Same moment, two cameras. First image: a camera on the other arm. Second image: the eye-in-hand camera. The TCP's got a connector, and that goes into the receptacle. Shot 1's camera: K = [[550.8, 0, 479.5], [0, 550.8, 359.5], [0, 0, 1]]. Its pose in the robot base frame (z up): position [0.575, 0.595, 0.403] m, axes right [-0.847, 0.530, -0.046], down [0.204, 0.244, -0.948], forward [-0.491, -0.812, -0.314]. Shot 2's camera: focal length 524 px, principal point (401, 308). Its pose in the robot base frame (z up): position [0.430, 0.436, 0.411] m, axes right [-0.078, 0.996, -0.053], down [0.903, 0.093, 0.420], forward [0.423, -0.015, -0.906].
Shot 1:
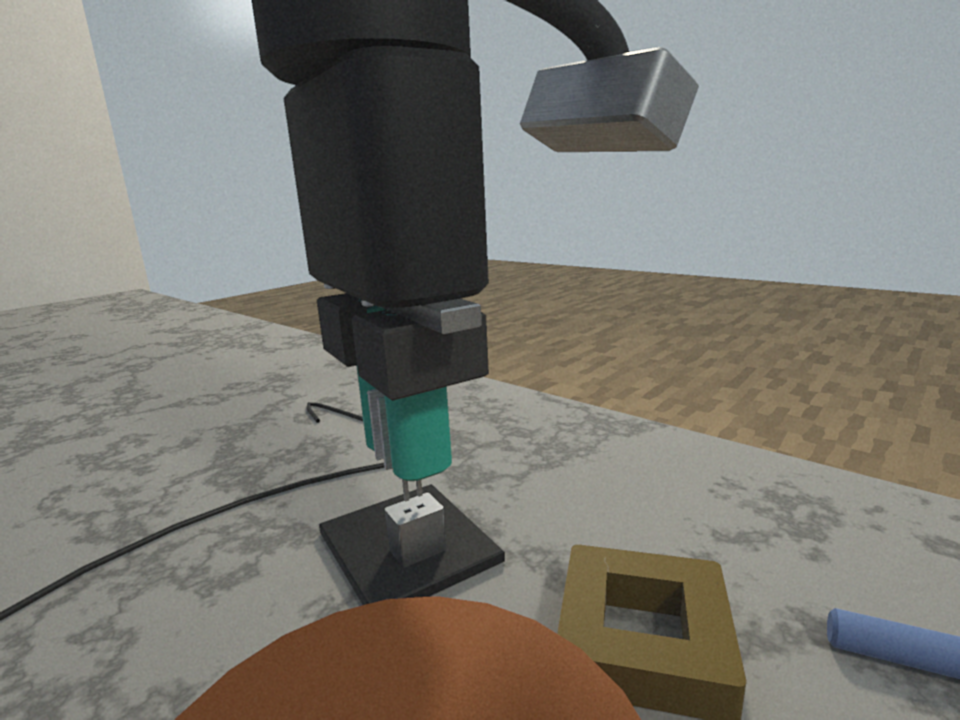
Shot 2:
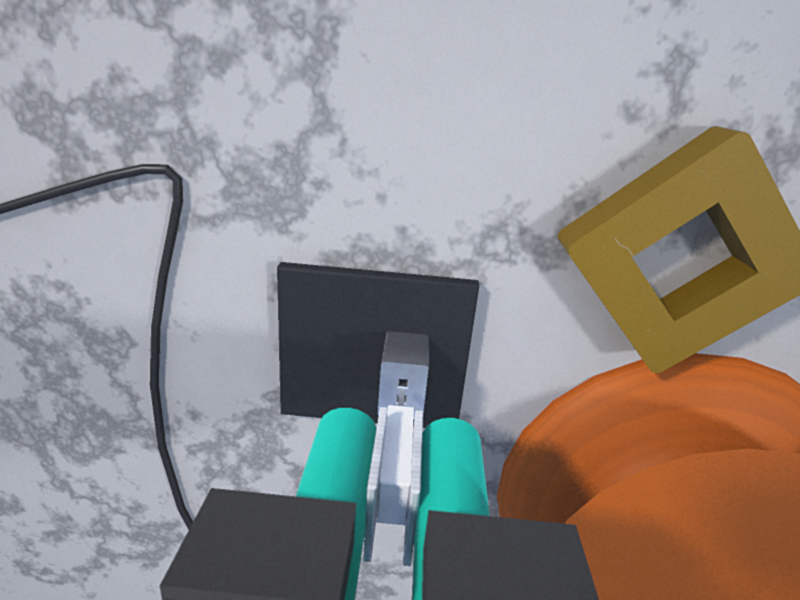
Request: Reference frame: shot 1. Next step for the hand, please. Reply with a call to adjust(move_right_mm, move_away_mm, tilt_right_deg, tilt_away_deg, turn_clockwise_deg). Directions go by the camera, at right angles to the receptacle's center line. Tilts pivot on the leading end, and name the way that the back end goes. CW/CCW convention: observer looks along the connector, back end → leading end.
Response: adjust(-0.2, -0.2, 0, 0, 0)
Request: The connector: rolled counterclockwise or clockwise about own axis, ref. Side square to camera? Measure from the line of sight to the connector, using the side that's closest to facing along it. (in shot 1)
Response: counterclockwise
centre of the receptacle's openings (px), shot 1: (413, 508)
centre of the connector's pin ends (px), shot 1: (413, 497)
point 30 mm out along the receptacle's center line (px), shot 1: (406, 431)
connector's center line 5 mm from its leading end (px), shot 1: (412, 485)
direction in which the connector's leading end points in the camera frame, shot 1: [0.04, 0.95, 0.32]
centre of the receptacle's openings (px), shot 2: (402, 391)
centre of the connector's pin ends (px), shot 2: (401, 399)
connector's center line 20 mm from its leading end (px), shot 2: (397, 450)
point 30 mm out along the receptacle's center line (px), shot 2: (395, 469)
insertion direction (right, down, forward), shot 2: [0.05, -0.42, 0.91]
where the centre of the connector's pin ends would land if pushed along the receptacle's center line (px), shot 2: (402, 390)
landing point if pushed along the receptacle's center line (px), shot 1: (414, 507)
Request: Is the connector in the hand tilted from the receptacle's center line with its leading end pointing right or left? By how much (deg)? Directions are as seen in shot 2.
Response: 0.5 degrees left
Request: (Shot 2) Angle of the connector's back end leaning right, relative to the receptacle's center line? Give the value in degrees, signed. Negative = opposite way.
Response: +0.5
